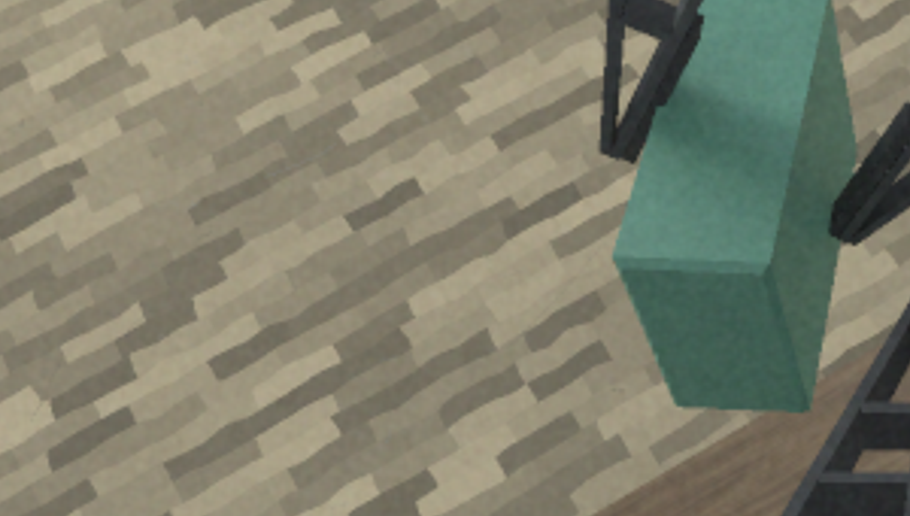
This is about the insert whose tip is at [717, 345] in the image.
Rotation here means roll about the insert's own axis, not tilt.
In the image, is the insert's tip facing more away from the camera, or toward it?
Toward

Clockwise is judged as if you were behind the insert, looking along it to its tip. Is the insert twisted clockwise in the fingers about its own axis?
Yes
